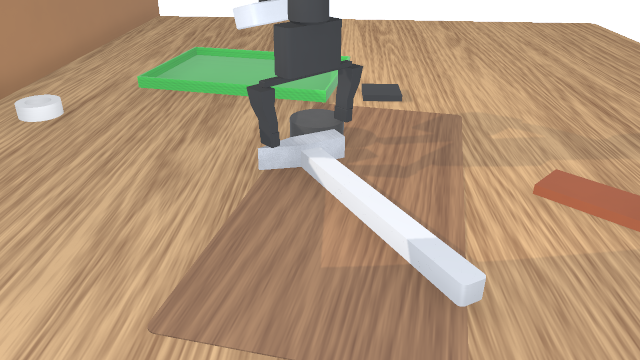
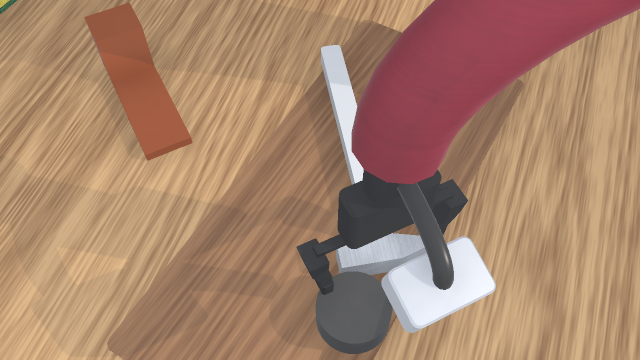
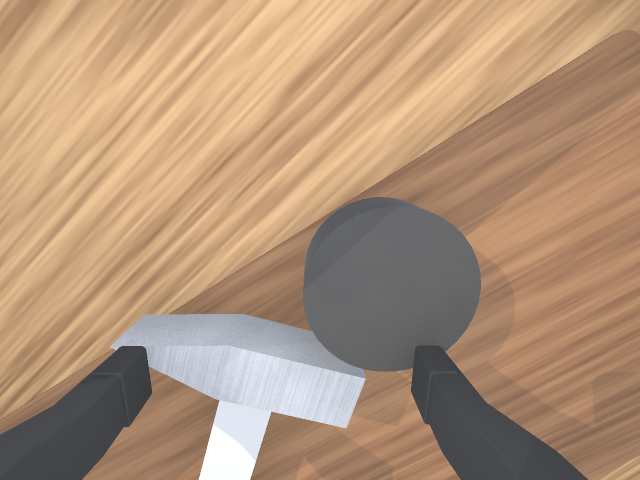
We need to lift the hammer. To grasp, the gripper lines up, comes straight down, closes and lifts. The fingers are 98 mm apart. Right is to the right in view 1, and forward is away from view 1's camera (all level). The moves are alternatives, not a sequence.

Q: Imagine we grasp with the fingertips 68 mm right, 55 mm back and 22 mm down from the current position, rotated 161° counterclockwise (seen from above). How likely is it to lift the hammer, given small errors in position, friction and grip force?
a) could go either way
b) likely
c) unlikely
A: c

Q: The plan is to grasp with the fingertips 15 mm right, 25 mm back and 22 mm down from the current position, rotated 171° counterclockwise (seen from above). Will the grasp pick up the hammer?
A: Yes

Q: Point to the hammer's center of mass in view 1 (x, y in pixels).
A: (316, 156)
